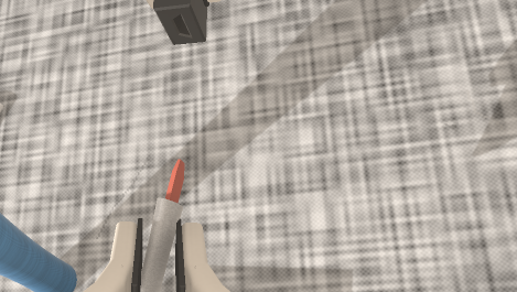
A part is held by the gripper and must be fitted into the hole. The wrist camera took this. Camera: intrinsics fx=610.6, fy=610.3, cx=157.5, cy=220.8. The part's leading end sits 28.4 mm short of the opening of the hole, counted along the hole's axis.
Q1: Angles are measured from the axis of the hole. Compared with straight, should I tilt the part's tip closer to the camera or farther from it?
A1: Farther from the camera.
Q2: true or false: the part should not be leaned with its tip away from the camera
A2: false
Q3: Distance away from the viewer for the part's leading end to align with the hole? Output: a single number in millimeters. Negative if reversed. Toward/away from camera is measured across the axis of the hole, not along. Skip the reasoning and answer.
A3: -0.9
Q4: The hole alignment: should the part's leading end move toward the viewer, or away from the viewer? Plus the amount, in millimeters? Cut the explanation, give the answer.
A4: toward, 0.9 mm
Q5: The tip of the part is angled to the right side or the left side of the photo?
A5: It is angled to the right side.
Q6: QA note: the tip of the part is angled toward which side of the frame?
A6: Right
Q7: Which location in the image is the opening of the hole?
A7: (180,27)
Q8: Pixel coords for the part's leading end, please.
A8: (181,161)
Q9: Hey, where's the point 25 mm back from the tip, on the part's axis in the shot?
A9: (150,284)
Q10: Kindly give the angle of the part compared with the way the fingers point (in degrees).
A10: 63 degrees
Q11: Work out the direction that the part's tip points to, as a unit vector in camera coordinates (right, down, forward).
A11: [0.24, -0.97, 0.08]
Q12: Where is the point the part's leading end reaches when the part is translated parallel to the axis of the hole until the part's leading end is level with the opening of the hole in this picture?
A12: (186,29)
